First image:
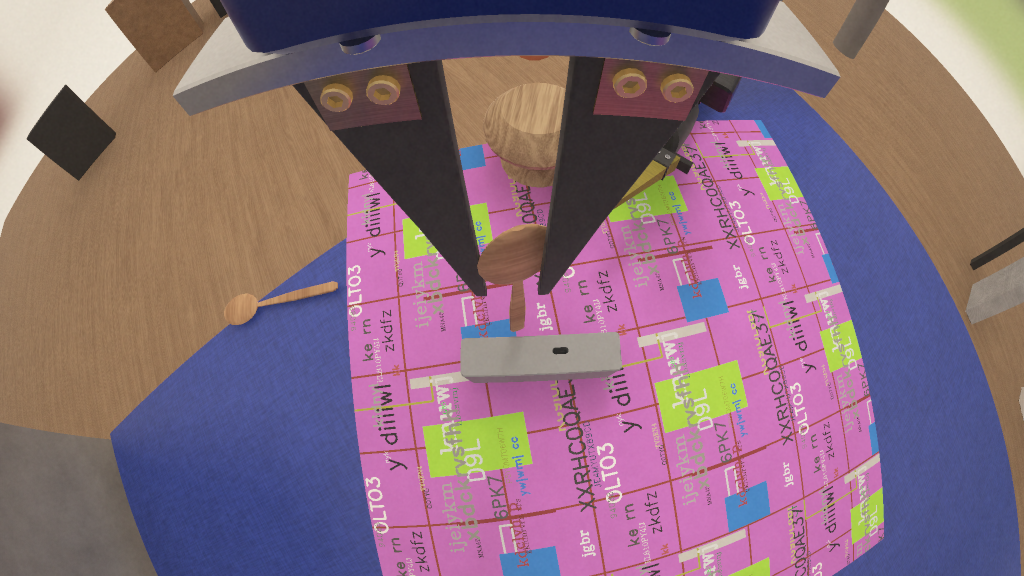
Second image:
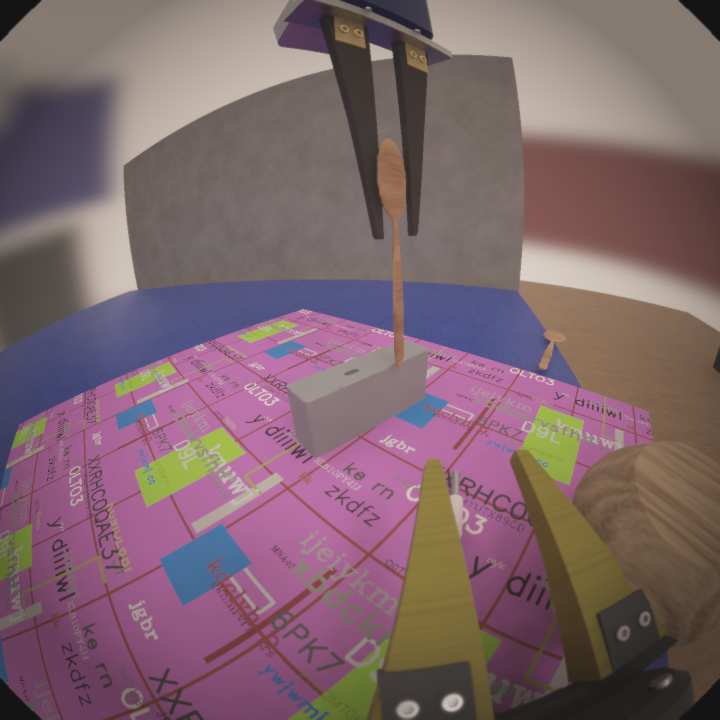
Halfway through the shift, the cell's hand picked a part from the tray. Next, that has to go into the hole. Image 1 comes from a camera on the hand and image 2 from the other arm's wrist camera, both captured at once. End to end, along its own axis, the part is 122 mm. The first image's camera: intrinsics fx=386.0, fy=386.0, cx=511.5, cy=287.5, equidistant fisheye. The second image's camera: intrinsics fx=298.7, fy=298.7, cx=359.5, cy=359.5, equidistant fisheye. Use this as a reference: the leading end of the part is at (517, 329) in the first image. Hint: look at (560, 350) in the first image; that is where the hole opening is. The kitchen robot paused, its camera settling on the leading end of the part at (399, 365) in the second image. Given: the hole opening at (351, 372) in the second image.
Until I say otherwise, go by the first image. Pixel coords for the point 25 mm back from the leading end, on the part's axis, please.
(517, 318)
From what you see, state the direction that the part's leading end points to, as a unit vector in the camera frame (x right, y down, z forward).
[0.01, 0.33, 0.94]
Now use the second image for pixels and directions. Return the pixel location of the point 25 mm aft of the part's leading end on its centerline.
(398, 324)
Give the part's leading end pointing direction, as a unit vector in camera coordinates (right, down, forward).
[0.07, 0.88, 0.46]
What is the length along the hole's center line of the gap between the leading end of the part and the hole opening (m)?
0.001 m
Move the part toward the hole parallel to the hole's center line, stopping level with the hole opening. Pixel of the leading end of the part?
(399, 366)
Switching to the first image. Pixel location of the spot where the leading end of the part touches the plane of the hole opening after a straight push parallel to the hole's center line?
(517, 329)
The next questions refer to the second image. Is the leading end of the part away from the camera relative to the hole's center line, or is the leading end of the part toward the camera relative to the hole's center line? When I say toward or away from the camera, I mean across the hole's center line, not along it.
away
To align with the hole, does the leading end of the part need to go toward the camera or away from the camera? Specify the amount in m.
toward, 0.006 m
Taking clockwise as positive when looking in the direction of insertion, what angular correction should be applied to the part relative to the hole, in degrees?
17°
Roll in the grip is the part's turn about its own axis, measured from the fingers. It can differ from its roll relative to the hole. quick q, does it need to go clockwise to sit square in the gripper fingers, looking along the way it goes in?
yes
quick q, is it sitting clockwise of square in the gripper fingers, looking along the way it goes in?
no
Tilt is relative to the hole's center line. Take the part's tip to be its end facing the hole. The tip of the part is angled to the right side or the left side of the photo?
It is angled to the right side.
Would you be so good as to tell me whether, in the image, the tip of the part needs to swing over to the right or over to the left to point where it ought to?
It needs to swing 2° over to the left.
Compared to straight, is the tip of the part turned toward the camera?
No
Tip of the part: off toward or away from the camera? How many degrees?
Away, 2°
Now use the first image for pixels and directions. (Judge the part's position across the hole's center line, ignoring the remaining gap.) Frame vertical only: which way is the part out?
Toward the top
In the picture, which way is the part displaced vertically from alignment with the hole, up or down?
Up
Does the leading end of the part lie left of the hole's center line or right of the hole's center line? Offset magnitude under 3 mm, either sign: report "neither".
left
